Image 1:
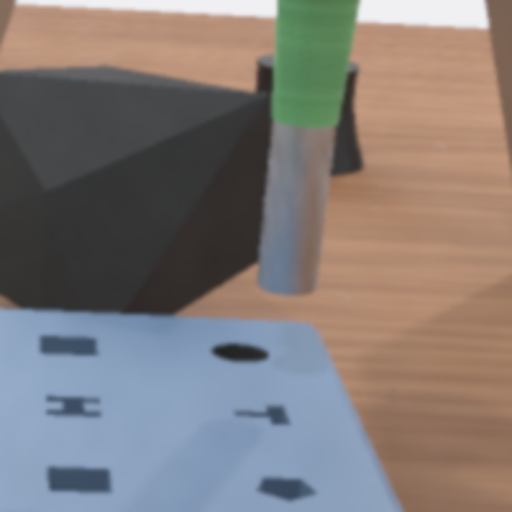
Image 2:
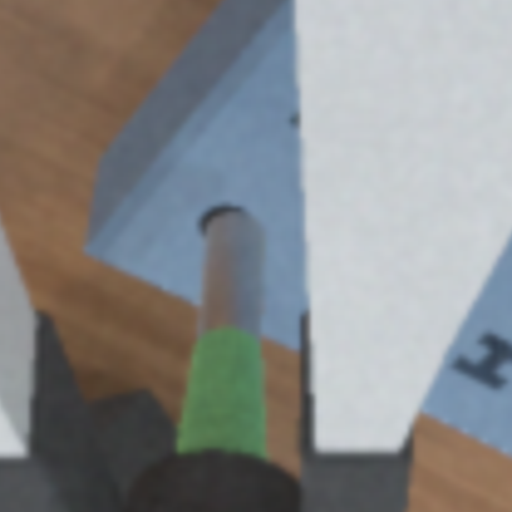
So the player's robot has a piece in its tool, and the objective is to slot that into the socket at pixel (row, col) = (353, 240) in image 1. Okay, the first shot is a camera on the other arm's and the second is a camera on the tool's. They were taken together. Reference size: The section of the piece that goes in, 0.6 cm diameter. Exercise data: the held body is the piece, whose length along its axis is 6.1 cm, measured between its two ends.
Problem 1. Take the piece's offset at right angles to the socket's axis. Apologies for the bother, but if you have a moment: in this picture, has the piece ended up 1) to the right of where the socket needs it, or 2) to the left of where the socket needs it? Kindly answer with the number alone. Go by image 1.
1

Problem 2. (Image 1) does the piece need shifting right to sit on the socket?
no

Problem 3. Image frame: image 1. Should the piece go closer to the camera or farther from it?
Farther

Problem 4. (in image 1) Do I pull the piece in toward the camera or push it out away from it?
Push it out away from the camera, 7 mm.

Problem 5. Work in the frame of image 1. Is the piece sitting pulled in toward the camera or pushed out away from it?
Pulled in toward the camera, 7 mm.
